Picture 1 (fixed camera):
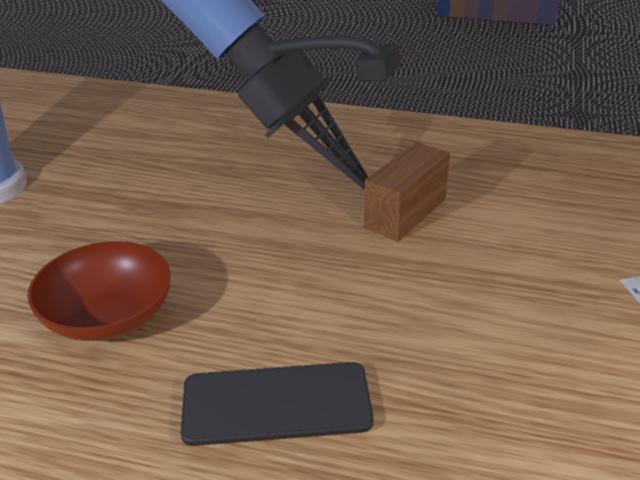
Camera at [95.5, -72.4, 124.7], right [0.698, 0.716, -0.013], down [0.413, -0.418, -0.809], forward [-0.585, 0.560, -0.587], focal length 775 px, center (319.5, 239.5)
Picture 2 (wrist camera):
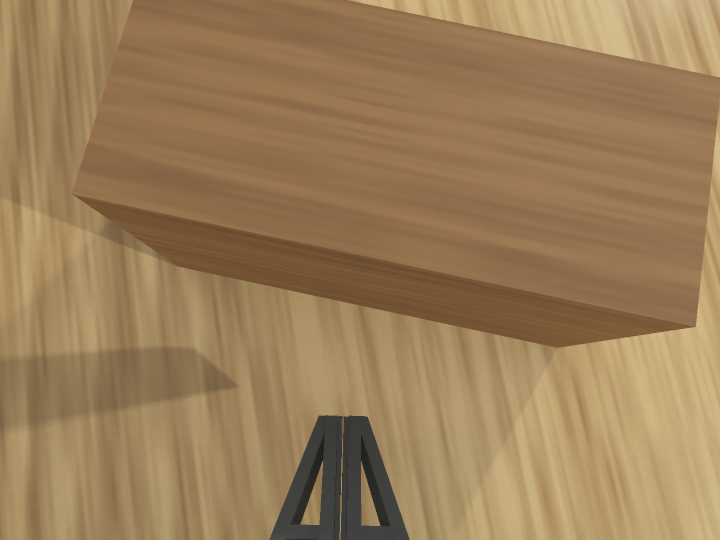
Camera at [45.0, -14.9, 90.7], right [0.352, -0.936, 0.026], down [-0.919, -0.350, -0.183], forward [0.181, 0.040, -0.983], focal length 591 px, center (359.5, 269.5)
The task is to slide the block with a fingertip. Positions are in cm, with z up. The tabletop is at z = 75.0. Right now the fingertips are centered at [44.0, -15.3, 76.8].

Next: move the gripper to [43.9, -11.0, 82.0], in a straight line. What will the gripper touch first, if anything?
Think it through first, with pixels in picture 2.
Path of the gripper's tip: [342, 427] to [63, 358]
Height above the table: 1.8 cm to 7.0 cm
Nothing is in the way.
Answer: Nothing
